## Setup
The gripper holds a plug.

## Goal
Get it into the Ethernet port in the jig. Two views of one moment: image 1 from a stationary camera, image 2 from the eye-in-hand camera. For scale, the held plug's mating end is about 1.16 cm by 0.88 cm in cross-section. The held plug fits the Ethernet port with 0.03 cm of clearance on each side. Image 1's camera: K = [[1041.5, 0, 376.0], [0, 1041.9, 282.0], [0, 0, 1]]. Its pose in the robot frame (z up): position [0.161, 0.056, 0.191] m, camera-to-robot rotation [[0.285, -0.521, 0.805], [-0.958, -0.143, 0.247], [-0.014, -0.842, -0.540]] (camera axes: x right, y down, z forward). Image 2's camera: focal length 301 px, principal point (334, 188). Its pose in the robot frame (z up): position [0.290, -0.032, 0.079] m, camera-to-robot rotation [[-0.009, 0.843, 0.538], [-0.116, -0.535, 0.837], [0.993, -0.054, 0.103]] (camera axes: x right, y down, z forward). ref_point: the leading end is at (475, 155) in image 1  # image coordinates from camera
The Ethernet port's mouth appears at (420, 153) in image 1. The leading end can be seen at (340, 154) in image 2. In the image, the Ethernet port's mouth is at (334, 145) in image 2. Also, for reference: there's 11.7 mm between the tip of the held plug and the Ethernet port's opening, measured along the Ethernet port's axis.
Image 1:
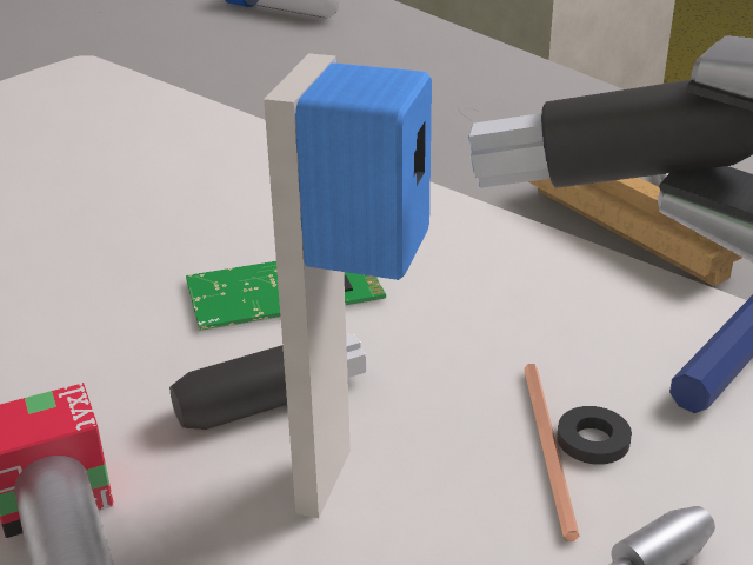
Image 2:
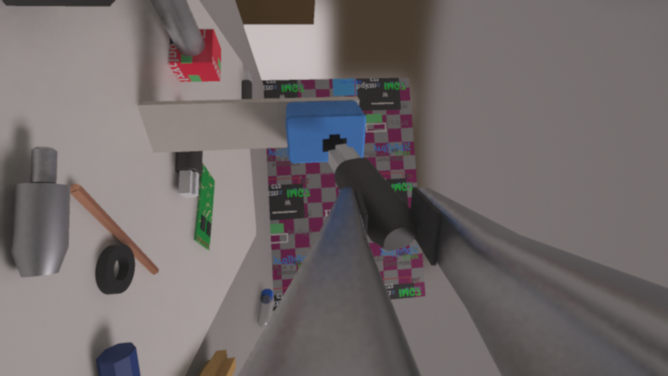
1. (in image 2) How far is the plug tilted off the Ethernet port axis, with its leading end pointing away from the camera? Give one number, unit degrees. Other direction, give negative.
-8.4
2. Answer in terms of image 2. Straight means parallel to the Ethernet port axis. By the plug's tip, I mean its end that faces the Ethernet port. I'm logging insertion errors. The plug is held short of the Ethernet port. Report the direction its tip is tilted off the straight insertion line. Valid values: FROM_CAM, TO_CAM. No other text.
TO_CAM
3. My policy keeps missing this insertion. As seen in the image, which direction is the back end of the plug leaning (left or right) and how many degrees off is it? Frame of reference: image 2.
Right, 11.6 degrees
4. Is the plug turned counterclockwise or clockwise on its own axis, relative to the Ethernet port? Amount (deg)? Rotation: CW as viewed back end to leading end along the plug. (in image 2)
0.0°
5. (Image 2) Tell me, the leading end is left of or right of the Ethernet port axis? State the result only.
Right
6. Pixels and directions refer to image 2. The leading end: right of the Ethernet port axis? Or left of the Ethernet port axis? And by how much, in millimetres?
Right, 1 mm
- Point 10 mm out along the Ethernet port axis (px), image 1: (467, 159)
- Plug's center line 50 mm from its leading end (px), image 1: (731, 119)
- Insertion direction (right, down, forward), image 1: [-0.96, -0.14, 0.25]
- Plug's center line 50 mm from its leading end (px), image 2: (392, 227)
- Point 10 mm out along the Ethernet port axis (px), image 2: (337, 153)
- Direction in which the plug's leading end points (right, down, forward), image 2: [-0.34, -0.58, 0.74]
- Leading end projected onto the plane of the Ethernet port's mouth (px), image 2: (336, 144)
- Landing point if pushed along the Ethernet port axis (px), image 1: (420, 149)
